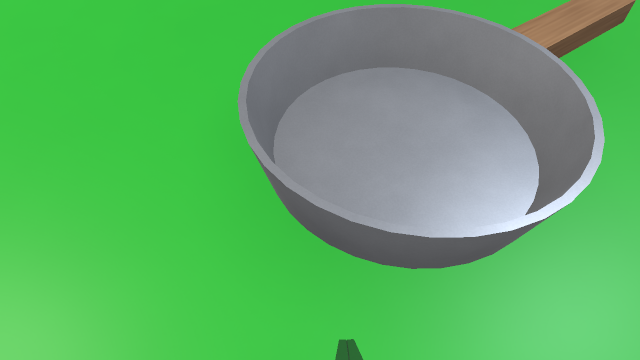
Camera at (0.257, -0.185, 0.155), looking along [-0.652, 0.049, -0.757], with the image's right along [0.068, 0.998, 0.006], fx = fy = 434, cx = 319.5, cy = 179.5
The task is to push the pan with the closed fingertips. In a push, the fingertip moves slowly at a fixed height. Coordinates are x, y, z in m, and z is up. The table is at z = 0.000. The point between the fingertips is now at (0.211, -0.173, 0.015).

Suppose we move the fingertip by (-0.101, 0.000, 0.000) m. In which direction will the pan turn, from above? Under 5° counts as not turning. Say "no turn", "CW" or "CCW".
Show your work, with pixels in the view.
The push goes from (345, 358) to (323, 135).
In the view, it goes mostly up.
The center of mass is at (416, 125). Projected to the push's height, it's at (417, 120).
The push's line passes left of the center of mass.
Pushing up, left of the center of mass, turns it clockwise.
Answer: CW
